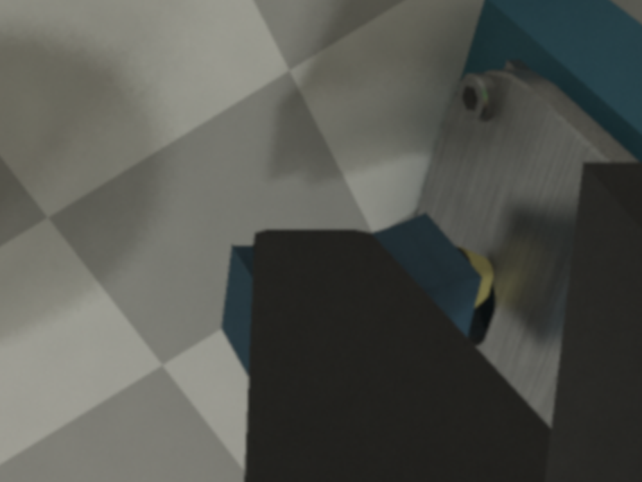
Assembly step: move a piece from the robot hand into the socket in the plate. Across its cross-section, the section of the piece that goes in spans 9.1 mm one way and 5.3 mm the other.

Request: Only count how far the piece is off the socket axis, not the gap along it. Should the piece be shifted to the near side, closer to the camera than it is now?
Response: No

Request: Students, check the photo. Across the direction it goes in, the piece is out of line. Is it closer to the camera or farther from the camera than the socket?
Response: Closer

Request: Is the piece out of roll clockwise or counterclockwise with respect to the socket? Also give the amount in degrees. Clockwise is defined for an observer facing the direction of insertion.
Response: 2° counterclockwise

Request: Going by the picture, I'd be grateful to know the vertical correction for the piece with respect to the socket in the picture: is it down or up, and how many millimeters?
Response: Down, 3 mm

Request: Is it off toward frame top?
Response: Yes

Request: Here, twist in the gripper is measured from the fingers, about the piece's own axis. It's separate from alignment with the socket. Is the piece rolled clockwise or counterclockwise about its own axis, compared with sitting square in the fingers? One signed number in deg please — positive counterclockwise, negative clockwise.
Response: -11
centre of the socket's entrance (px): (474, 305)
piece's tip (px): (482, 277)
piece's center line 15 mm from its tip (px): (368, 299)
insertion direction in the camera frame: [0.94, -0.06, 0.33]
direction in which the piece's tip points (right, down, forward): [0.95, -0.09, 0.31]
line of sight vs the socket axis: 57°

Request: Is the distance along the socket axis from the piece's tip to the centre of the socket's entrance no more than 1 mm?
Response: yes
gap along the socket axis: 0 mm
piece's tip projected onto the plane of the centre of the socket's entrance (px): (484, 277)
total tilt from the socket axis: 2°
